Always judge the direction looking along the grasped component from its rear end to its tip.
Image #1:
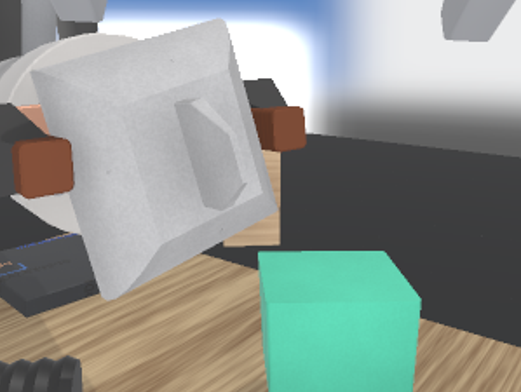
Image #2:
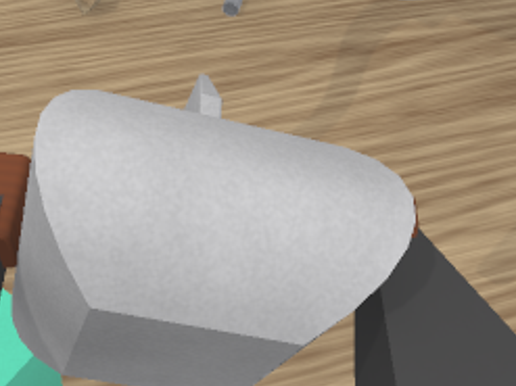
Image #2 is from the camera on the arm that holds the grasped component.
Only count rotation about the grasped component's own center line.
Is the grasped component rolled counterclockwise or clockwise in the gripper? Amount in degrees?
12° clockwise

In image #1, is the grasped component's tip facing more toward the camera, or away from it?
Toward

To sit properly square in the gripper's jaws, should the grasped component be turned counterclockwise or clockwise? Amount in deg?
12° counterclockwise
